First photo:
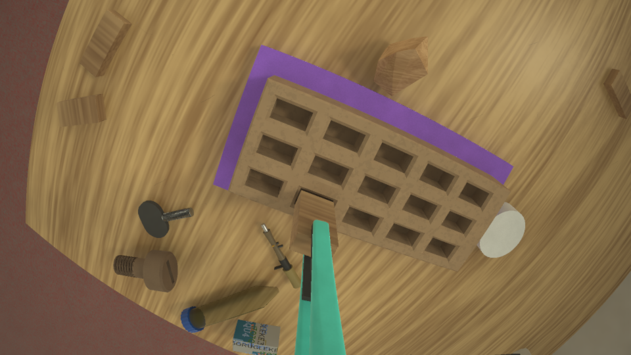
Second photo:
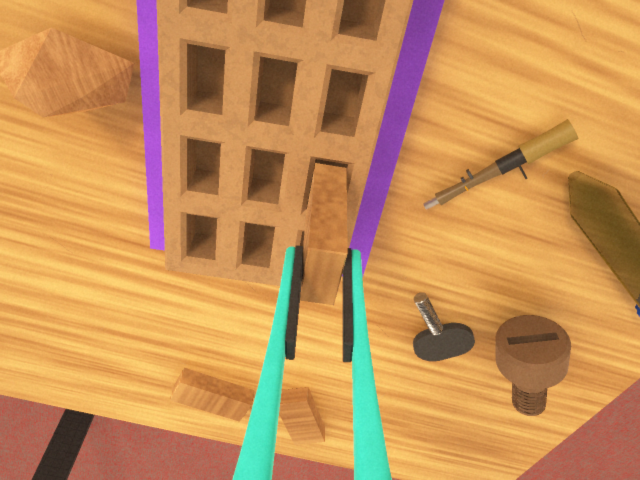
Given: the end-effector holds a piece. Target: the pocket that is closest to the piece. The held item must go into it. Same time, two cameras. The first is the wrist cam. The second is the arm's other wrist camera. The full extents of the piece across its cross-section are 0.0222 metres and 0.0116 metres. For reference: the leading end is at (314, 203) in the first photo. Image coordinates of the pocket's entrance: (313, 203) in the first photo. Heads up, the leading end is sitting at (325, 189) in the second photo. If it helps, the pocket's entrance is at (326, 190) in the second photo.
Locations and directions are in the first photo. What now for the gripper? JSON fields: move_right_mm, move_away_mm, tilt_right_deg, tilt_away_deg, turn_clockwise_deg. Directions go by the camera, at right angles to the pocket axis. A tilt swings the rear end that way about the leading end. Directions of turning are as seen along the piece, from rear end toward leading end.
{"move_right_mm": -0.3, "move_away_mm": 0.2, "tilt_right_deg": 0, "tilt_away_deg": 0, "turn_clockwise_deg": 0}
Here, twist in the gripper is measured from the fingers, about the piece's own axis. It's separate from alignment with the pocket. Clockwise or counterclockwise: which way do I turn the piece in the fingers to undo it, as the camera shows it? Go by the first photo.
counterclockwise
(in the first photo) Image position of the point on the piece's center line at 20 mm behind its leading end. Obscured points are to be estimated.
(314, 219)
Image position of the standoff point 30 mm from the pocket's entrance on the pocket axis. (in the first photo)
(313, 228)
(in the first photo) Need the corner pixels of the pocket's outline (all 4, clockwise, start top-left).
(300, 189), (333, 201), (326, 217), (293, 205)
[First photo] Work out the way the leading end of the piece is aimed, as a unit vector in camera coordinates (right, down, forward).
[0.00, -0.38, 0.93]
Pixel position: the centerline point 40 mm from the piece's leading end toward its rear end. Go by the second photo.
(322, 257)
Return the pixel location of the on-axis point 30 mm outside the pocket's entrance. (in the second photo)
(324, 238)
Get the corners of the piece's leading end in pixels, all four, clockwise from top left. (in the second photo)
(316, 163), (345, 168), (334, 214), (307, 210)
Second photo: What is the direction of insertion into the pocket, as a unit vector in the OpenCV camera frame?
[0.03, -0.62, 0.78]
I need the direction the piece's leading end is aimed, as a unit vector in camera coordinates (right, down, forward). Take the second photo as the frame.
[0.03, -0.62, 0.78]
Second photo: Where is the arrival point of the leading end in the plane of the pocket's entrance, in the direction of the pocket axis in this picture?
(325, 189)
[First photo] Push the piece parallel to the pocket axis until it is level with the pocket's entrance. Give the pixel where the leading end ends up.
(314, 203)
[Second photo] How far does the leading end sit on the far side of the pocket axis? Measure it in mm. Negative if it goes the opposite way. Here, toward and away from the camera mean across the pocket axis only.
-0.2
